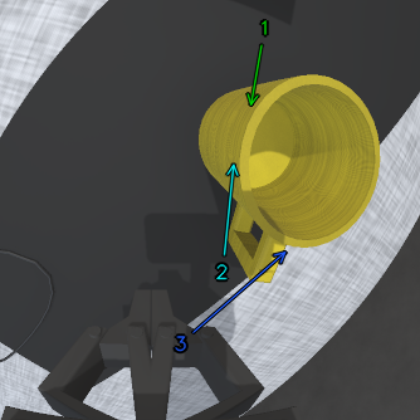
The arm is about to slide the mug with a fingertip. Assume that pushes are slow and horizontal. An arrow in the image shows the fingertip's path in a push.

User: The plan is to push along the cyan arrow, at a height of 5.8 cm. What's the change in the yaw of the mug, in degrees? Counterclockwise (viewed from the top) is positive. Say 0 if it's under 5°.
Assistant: -19
